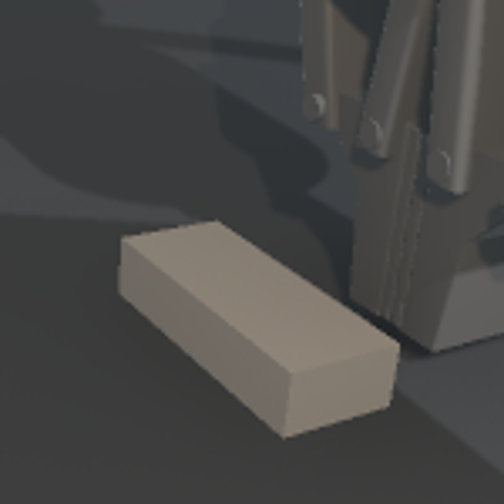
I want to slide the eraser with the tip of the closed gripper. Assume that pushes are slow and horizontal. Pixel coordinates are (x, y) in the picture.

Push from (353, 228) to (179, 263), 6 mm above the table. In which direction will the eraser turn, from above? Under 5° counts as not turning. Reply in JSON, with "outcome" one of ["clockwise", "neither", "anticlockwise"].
{"outcome": "anticlockwise"}
